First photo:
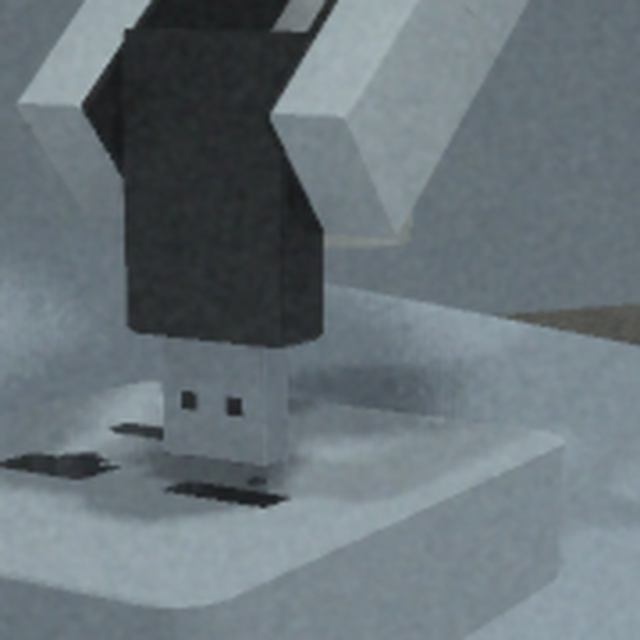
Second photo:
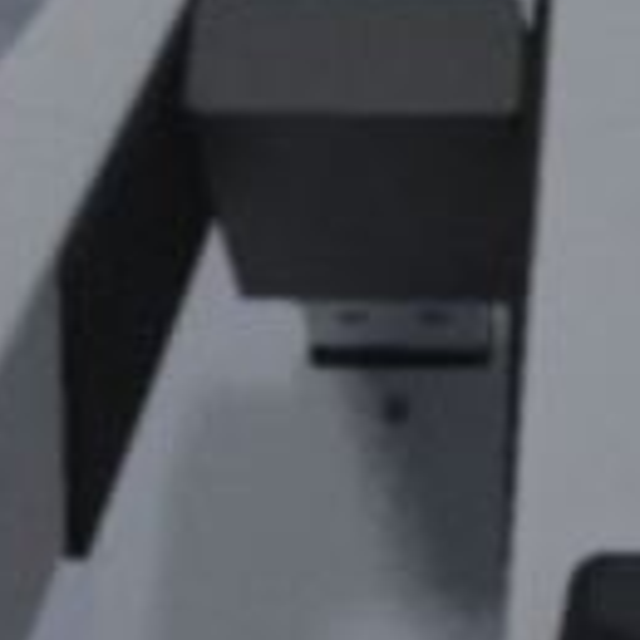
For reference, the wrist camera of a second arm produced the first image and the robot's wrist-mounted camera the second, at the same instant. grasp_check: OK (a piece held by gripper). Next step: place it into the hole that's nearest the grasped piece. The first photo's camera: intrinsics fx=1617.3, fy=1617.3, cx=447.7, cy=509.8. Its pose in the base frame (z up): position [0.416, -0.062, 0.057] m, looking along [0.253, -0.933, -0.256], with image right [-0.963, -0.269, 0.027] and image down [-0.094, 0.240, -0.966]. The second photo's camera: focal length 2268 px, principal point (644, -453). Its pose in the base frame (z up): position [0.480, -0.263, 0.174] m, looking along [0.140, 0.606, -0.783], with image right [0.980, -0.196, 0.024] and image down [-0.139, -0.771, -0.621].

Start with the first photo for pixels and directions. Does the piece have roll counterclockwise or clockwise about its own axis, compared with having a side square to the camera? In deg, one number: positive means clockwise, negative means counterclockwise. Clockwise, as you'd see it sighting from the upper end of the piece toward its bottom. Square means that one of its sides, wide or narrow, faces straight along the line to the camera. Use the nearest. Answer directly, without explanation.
34.8
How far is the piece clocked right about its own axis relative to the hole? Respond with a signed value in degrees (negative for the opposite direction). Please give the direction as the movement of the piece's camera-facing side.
0.0
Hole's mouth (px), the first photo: (226, 494)
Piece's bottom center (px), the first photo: (225, 456)
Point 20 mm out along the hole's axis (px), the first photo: (224, 293)
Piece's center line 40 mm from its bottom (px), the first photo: (221, 36)
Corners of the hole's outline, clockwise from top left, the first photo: (159, 490), (189, 480), (294, 497), (265, 508)
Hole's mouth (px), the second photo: (401, 331)
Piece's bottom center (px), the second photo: (399, 313)
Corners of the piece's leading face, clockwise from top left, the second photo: (314, 280), (489, 282), (486, 348), (308, 345)
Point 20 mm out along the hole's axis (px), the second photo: (382, 219)
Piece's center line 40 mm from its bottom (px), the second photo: (357, 53)
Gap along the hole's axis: 4 mm
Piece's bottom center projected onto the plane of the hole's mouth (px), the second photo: (403, 333)
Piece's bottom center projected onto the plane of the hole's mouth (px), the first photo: (225, 493)
